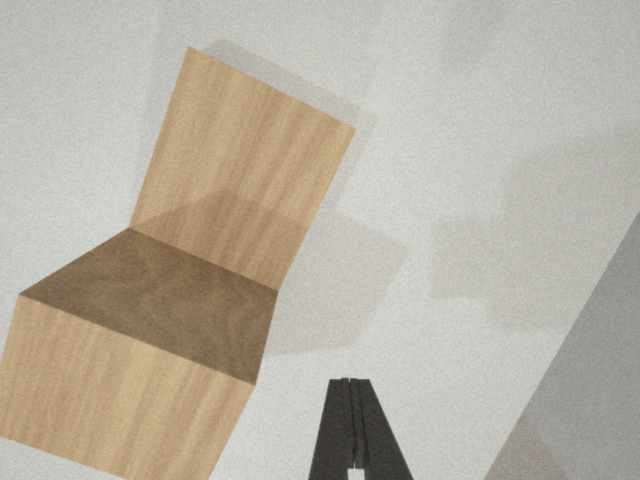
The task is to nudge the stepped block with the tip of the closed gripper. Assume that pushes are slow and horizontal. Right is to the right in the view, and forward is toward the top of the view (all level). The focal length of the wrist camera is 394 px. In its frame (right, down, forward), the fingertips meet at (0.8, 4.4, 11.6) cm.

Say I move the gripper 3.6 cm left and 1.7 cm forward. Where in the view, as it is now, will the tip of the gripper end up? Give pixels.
(221, 338)

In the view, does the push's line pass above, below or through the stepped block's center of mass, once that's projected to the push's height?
Above it

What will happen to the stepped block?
It slides, and turns counterclockwise by about 10° (seen from above).

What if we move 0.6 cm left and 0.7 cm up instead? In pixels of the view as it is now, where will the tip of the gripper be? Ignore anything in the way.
(330, 407)
